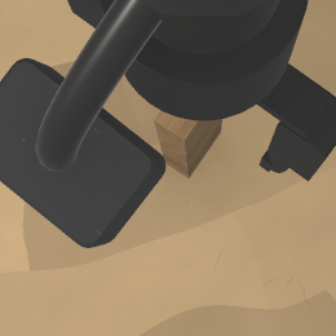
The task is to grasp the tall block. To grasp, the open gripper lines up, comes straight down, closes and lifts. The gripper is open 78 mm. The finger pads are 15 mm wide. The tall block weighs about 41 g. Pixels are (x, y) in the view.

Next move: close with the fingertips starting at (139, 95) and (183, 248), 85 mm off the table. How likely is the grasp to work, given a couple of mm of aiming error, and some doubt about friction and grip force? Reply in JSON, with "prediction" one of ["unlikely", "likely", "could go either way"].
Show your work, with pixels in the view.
Way in: clear.
The fingers overlap it by 41 mm from their tips.
They only catch its edge, so the first finger pushes it aside.
Answer: {"prediction": "unlikely"}
